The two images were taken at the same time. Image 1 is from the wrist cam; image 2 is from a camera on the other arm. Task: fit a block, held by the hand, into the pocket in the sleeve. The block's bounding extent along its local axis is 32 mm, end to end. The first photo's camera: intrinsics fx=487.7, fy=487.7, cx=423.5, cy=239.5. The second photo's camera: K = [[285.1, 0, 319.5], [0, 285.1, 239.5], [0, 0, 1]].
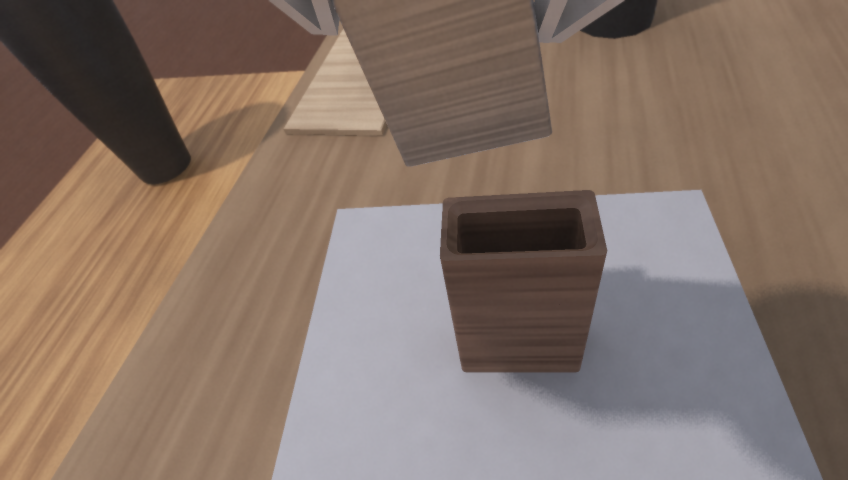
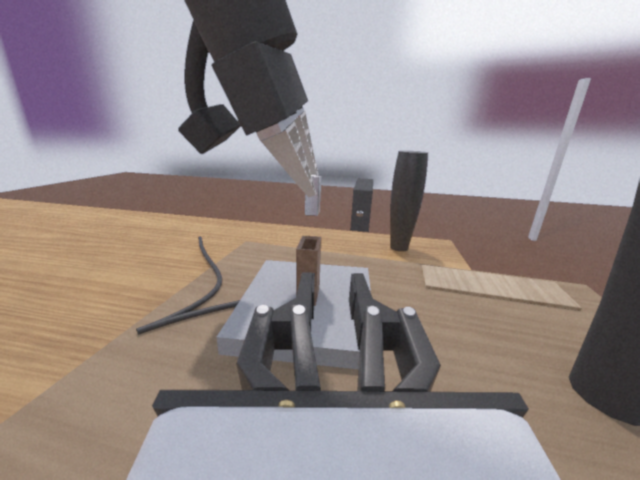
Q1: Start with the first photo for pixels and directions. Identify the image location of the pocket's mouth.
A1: [519, 224]

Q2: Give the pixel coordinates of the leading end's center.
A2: [475, 134]

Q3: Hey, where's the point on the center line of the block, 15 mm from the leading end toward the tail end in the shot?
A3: [454, 60]

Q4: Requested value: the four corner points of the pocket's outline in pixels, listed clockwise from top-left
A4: [457, 207], [580, 201], [588, 242], [455, 247]

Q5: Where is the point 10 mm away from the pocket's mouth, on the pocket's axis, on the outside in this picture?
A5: [519, 190]

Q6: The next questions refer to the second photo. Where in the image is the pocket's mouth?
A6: [309, 242]

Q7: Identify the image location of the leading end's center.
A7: [312, 213]

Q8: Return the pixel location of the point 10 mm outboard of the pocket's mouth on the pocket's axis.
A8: [309, 231]

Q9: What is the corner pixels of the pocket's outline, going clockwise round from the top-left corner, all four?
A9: [305, 236], [317, 237], [314, 248], [300, 247]

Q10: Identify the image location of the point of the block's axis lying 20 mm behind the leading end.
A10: [313, 190]

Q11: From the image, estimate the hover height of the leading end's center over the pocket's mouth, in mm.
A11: 23.8

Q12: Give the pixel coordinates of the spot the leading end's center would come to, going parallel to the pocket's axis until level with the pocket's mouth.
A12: [311, 239]

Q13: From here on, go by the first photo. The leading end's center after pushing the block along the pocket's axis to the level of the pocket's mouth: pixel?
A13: [482, 222]

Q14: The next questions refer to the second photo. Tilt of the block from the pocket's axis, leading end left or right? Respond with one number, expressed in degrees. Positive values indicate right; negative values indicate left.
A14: -1

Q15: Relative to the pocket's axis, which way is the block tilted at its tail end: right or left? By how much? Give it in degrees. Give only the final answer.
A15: 1° right

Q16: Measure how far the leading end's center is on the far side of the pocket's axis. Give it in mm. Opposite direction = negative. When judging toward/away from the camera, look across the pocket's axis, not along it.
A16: 7.5

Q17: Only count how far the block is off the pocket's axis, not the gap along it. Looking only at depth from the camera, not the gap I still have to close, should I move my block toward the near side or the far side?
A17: Toward the near side.

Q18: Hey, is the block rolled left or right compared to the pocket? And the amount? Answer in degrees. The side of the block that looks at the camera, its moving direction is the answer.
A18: 2° right

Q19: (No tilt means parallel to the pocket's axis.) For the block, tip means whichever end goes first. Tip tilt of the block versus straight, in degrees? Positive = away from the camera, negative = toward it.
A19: -9°

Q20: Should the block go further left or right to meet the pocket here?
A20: left

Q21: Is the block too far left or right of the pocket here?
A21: right

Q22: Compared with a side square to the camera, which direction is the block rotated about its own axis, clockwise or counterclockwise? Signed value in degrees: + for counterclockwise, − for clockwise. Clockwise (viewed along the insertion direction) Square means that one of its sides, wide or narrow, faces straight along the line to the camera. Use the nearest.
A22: -5
